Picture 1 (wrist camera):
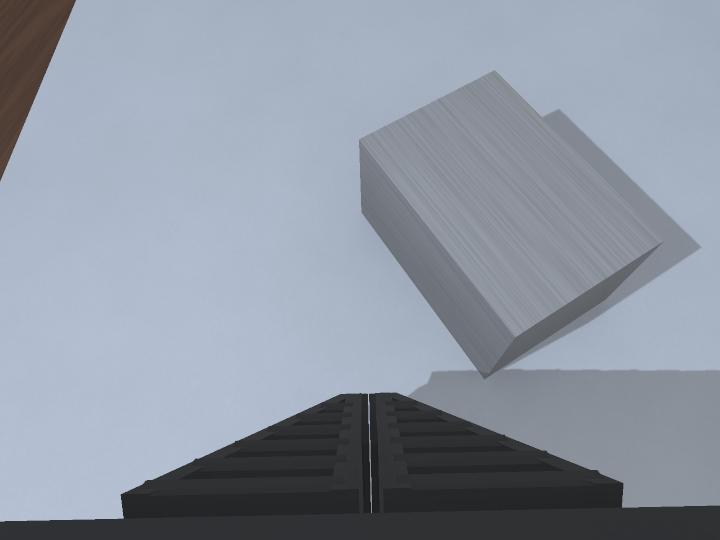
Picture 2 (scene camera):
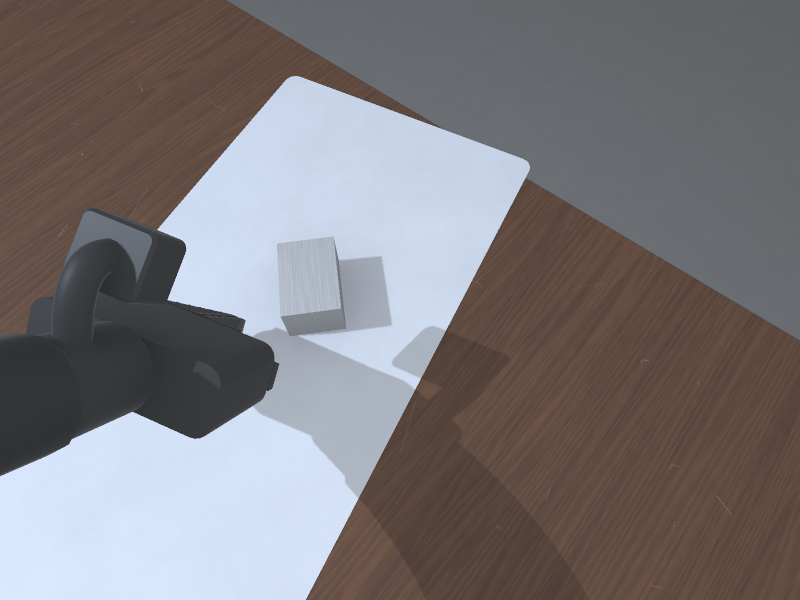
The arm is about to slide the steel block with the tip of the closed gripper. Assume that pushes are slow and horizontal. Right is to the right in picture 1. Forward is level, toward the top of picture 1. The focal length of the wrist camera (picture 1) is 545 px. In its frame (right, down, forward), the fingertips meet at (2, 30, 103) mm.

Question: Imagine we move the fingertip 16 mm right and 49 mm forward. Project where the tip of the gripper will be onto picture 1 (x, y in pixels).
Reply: (438, 204)

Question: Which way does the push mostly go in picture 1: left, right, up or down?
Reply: up

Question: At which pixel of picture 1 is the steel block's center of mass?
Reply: (489, 224)

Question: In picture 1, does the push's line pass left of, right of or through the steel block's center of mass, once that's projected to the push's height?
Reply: Left of it

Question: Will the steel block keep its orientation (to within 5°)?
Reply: No.
